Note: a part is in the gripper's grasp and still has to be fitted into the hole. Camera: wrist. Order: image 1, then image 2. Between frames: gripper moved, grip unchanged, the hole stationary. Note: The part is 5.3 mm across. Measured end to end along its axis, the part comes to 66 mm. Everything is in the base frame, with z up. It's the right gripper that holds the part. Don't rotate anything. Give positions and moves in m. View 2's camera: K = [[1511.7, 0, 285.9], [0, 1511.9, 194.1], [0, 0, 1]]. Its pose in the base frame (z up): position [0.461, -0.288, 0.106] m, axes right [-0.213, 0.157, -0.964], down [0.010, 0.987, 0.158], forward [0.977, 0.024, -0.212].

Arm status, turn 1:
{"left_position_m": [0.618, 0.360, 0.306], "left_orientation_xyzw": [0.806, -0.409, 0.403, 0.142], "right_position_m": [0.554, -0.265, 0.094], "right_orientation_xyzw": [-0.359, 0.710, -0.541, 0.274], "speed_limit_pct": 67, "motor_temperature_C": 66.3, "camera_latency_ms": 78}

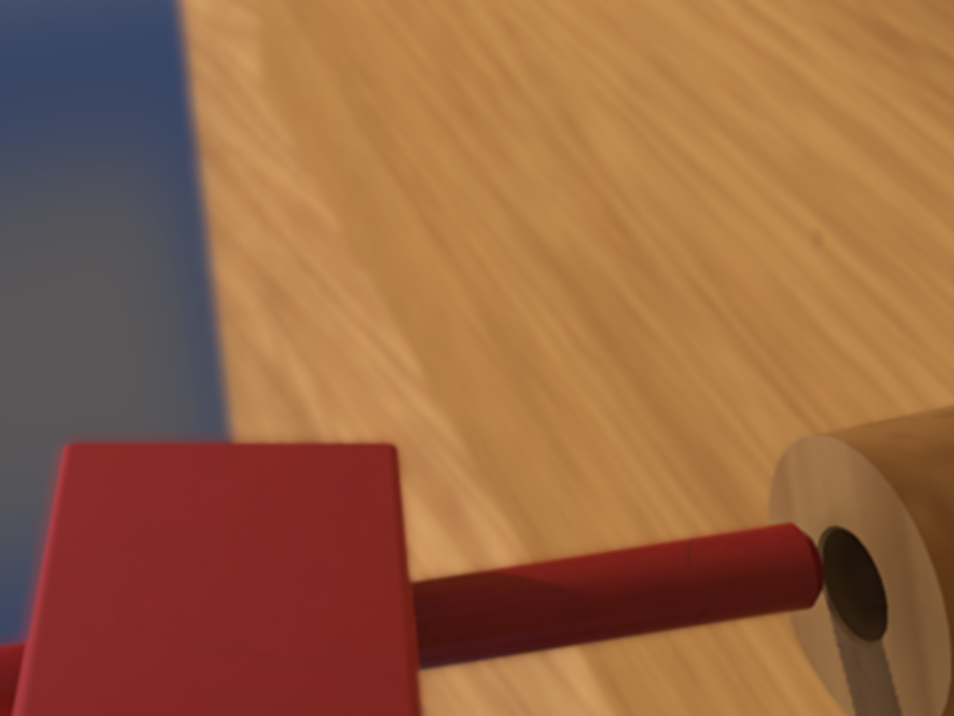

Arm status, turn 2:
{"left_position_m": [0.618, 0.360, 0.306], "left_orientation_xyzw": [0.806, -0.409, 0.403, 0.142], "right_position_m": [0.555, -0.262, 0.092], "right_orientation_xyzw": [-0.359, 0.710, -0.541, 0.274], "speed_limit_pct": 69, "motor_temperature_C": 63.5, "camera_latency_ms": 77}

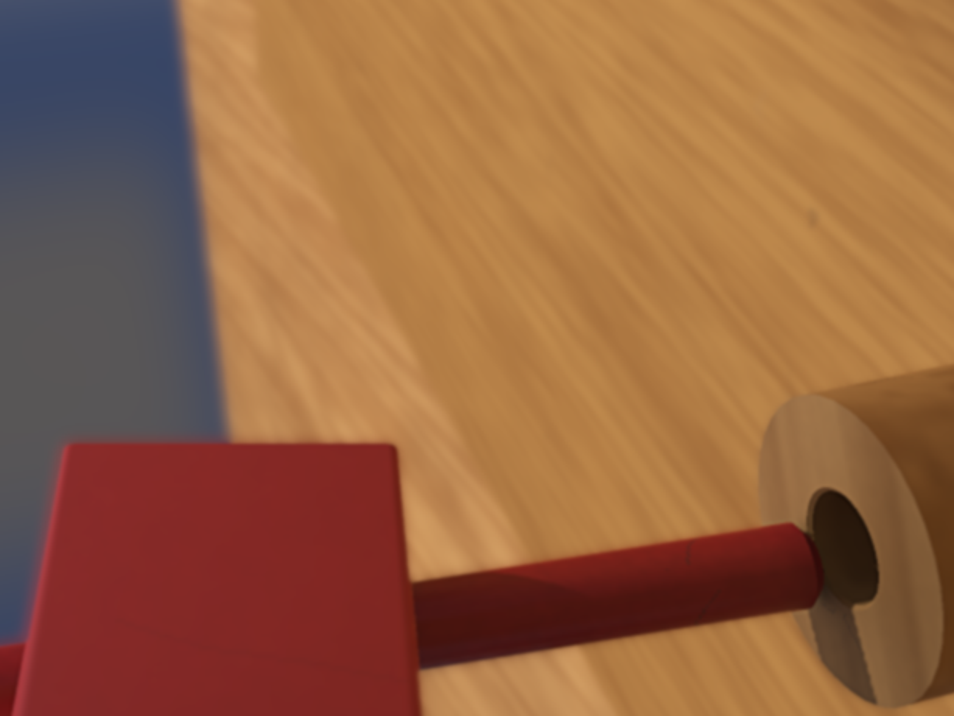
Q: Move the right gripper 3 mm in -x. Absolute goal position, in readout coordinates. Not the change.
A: [0.552, -0.262, 0.092]
